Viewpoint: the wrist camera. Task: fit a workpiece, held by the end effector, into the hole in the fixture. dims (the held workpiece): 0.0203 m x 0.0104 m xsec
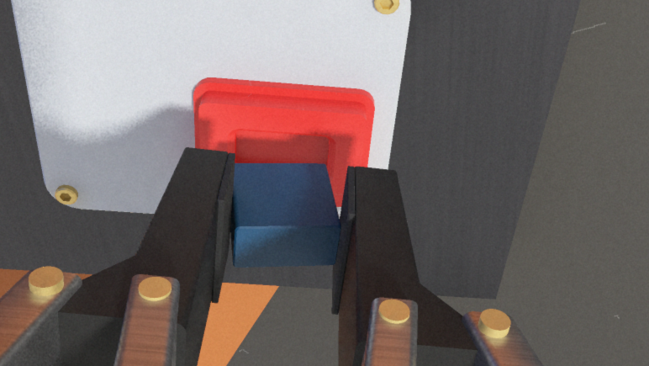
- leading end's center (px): (277, 182)

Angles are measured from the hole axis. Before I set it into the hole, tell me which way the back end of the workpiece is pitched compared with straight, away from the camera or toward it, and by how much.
Toward the camera by 2°

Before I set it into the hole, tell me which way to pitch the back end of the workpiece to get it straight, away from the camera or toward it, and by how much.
Away from the camera by 2°
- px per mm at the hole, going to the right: 4.4

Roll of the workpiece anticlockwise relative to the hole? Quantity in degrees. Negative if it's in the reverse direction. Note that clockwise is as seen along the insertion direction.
-3
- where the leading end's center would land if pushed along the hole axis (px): (281, 146)
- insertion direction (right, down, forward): [-0.01, -0.59, 0.81]
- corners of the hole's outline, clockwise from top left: (234, 133), (329, 140), (326, 180), (234, 174)
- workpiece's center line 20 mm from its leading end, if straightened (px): (269, 246)

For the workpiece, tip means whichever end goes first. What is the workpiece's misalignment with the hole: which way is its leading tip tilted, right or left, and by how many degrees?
Left, 10 degrees
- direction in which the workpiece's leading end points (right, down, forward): [-0.18, -0.58, 0.80]

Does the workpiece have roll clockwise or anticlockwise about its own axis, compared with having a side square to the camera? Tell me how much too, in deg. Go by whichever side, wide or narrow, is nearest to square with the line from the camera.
clockwise, 11°
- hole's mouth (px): (281, 157)
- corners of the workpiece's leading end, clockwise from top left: (229, 162), (326, 162), (321, 200), (227, 201)

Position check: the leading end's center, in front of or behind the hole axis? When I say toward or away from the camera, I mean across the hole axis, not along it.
in front
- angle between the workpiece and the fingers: 11°
